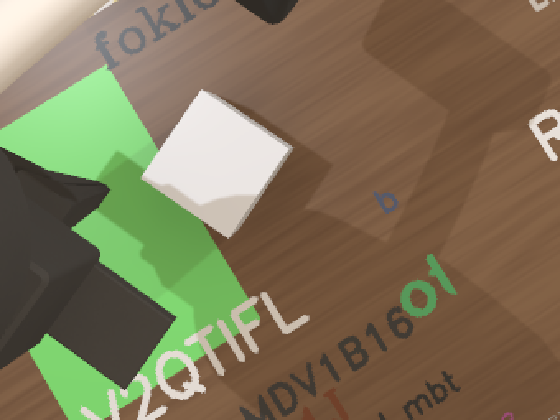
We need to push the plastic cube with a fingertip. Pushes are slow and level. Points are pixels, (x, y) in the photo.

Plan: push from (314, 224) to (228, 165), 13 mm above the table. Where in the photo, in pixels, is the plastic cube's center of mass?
(221, 162)

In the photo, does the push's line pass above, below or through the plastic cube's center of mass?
Through it

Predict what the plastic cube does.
It slides along with almost no turn.
